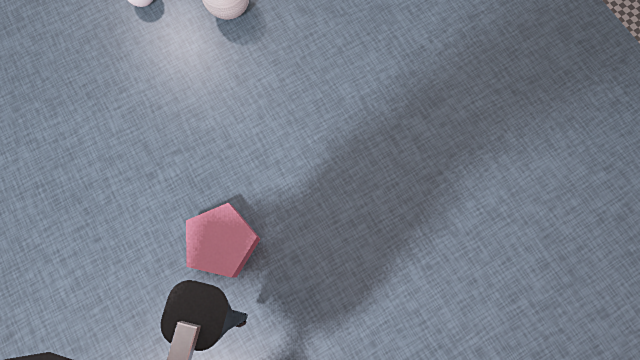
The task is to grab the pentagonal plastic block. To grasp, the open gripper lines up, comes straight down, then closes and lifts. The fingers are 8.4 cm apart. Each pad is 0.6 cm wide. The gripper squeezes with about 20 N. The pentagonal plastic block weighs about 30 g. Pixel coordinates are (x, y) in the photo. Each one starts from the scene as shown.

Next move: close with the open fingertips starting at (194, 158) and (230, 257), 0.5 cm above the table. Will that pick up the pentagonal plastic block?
No

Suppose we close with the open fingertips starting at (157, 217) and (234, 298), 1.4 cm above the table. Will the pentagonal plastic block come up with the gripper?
No

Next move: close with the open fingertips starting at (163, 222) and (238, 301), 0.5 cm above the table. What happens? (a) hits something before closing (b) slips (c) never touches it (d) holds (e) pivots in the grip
b

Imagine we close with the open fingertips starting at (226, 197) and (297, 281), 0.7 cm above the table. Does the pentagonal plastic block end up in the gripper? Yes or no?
No

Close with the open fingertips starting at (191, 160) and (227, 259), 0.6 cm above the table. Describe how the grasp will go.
A finger hits the pentagonal plastic block on the way in.

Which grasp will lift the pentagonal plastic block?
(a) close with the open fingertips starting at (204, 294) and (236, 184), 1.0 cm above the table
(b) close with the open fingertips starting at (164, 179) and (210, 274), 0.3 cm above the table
(a)
